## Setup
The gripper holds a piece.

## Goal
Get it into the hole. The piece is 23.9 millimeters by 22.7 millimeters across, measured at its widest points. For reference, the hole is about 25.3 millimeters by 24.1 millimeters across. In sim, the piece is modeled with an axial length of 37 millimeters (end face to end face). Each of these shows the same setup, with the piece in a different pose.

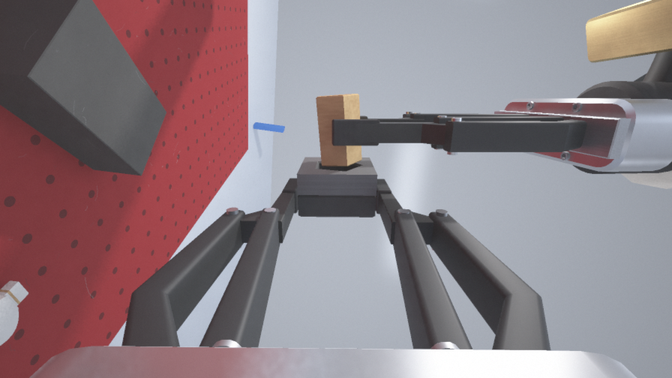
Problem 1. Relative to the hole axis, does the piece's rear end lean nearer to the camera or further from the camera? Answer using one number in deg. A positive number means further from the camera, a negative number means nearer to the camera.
0

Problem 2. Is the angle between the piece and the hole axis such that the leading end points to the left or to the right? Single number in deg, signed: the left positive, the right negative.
-4

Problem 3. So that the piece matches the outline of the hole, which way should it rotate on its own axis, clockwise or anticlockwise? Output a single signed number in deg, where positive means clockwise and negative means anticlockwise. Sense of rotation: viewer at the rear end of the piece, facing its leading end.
0

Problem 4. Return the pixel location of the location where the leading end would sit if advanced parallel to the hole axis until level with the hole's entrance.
(340, 163)

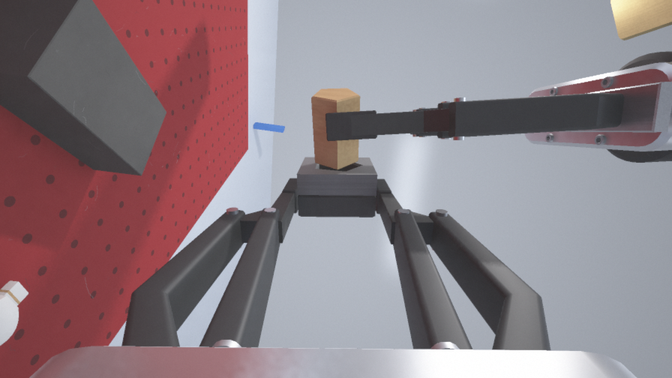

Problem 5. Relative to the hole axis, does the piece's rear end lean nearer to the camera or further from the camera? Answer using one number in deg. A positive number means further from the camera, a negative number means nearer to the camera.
-14

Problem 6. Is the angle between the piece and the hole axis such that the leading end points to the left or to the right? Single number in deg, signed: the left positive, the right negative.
-1

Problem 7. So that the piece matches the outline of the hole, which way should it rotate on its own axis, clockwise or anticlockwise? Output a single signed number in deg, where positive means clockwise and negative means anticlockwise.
-14

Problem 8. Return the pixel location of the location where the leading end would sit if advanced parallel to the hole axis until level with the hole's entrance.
(336, 164)

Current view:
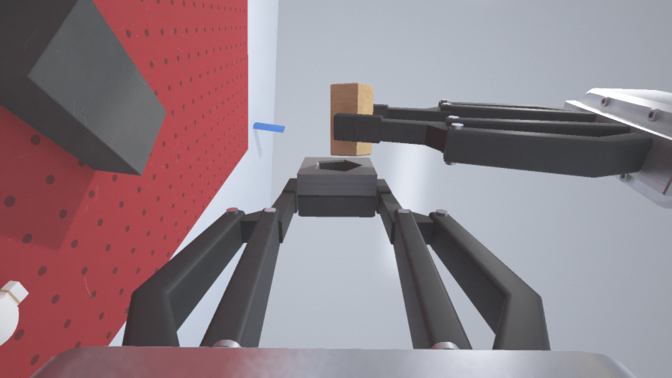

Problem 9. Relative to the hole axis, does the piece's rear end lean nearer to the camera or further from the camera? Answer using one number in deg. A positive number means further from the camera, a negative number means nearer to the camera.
8

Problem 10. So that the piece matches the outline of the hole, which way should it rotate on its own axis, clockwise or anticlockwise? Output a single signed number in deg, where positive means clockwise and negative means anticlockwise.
-2

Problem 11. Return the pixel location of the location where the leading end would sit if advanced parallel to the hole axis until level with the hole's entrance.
(348, 164)

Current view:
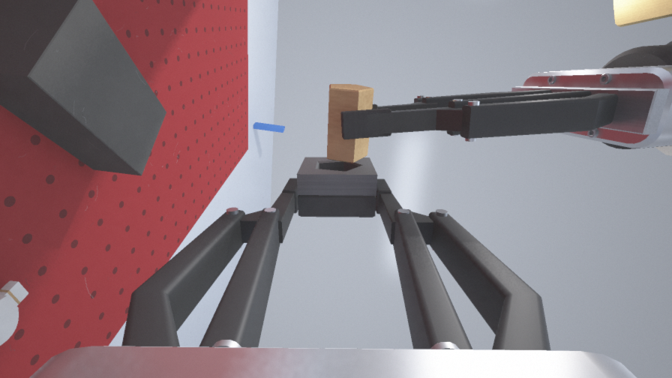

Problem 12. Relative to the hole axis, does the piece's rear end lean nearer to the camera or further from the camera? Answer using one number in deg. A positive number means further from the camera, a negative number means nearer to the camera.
-8

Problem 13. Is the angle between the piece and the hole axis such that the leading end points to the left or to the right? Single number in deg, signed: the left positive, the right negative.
2

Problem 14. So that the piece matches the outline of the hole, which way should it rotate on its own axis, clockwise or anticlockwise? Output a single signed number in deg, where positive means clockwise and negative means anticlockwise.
2

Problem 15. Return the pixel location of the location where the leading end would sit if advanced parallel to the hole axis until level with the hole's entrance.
(344, 165)

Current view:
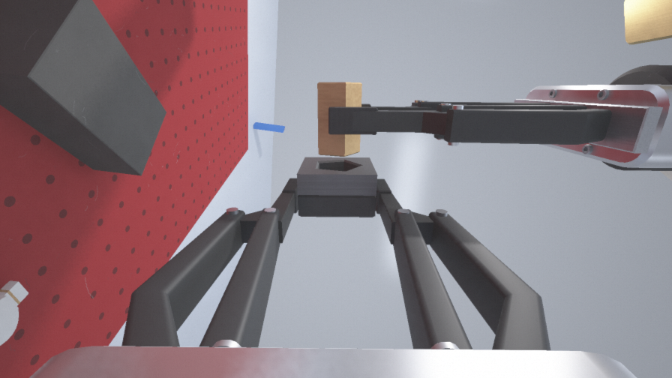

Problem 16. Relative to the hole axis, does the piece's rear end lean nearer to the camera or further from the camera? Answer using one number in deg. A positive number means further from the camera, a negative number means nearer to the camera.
0

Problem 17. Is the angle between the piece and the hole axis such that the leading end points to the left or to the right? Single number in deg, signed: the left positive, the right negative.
0

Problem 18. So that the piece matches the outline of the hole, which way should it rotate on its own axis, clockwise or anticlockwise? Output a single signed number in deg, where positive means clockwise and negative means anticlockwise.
0

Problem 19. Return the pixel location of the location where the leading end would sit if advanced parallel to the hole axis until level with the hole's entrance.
(337, 164)

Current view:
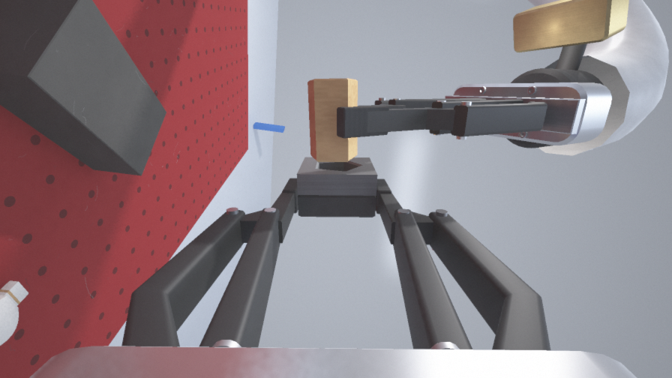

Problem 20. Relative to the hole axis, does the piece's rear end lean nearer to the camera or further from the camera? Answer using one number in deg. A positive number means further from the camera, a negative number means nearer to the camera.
1

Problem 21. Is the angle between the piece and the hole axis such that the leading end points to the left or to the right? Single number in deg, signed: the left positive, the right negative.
-1

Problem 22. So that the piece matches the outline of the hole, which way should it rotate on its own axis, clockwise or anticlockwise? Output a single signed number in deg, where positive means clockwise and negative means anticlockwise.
16

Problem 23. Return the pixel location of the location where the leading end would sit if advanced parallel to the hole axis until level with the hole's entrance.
(333, 173)

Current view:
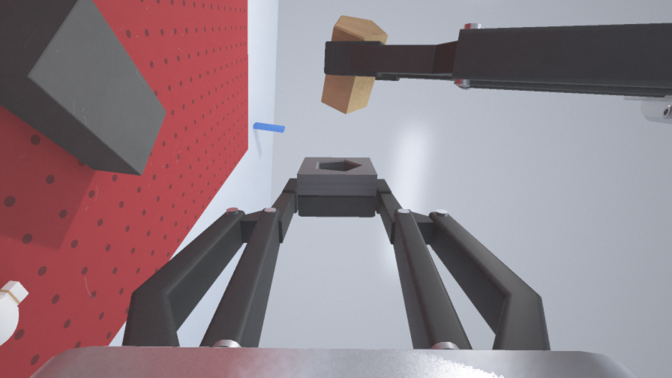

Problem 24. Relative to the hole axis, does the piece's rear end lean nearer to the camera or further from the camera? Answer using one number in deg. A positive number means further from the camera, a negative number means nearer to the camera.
-29

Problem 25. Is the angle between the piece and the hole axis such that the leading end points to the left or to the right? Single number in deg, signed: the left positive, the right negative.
11

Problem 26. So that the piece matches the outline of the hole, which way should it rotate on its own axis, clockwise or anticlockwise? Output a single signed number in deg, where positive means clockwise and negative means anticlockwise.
-9

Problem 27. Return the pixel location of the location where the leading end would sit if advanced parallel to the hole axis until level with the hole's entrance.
(342, 166)

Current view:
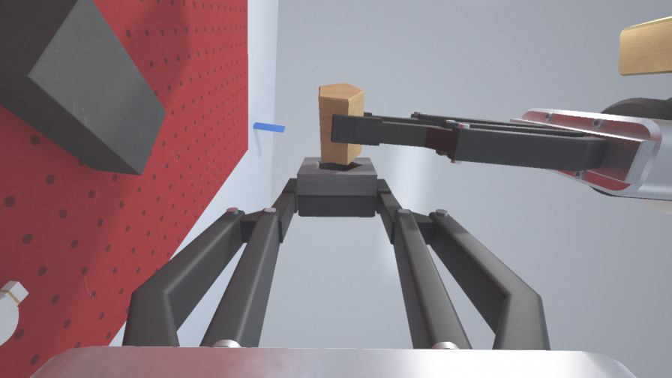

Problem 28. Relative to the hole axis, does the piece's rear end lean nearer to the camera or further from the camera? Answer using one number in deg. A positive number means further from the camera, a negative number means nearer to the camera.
-20

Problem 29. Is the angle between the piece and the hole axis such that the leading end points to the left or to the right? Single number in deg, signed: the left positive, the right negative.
-1

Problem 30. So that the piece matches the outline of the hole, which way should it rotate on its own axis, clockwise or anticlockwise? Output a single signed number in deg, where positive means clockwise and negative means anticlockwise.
2

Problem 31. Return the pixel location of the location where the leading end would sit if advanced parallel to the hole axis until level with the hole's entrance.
(339, 163)
